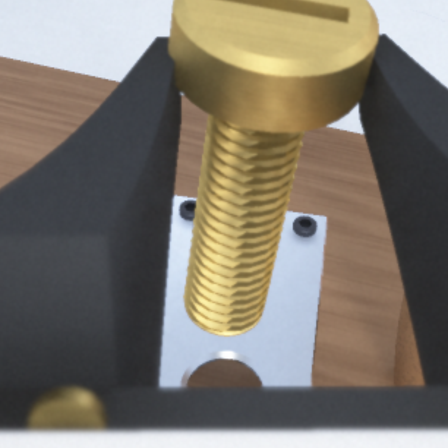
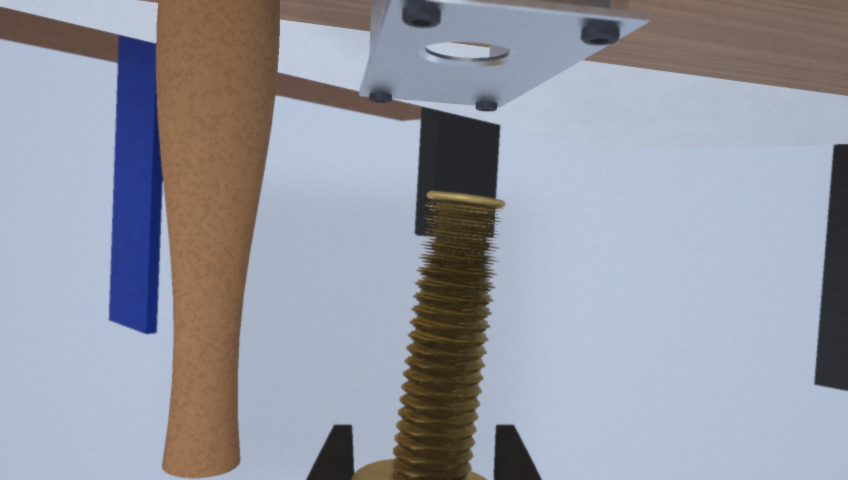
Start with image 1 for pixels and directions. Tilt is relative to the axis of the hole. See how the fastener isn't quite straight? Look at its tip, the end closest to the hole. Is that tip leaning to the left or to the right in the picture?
Left

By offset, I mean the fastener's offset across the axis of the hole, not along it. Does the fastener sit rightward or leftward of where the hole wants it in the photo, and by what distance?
Leftward, 1.4 mm

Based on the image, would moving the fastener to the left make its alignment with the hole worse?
Yes
